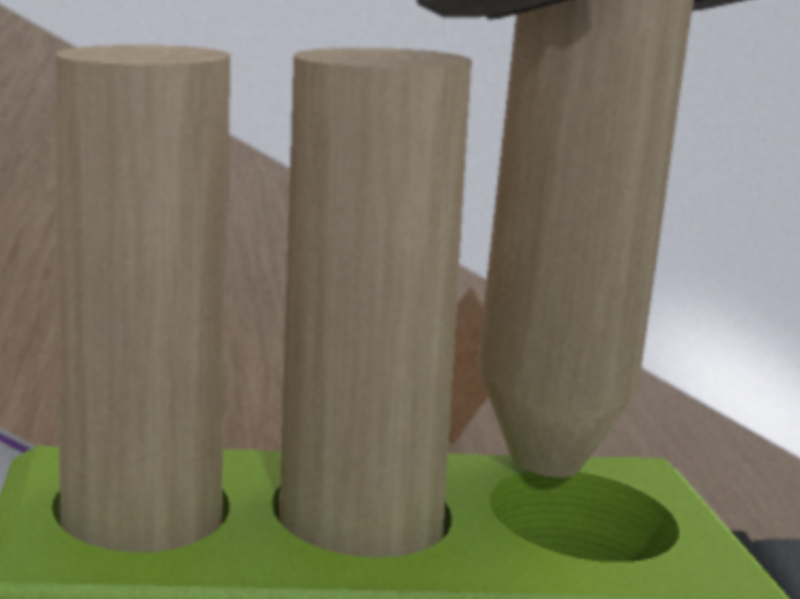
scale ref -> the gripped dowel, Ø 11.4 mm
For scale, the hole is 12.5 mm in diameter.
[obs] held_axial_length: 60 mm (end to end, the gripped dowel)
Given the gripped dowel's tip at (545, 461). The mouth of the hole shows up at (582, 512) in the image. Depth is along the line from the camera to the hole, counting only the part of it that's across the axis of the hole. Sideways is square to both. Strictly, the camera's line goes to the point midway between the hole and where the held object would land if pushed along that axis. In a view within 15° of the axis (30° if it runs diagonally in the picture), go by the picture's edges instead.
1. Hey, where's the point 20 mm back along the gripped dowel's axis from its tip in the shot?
(577, 203)
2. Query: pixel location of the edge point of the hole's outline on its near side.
(579, 558)
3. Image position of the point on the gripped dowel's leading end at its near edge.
(543, 475)
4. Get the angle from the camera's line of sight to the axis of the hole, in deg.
63
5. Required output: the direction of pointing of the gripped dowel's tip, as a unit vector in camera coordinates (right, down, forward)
[-0.05, 0.98, 0.19]
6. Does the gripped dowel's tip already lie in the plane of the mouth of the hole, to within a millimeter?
Yes
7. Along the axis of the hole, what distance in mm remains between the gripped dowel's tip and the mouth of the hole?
1 mm
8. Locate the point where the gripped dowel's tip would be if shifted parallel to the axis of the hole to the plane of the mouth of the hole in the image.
(544, 470)
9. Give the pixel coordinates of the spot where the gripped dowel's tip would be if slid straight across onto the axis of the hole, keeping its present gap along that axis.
(582, 502)
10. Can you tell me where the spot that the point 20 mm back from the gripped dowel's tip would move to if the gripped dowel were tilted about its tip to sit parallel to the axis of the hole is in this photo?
(565, 202)
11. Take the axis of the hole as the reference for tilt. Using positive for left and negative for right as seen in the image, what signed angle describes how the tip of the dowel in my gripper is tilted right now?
2°
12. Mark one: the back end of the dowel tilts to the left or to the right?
right
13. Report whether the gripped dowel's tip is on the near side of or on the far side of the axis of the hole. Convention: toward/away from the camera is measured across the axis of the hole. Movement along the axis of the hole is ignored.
Far side
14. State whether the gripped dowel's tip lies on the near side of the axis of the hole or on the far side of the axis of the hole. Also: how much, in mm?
5 mm to the far side
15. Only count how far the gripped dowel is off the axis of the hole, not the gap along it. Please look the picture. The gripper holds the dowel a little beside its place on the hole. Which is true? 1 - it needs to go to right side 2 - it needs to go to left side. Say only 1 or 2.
1
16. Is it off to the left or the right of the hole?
left
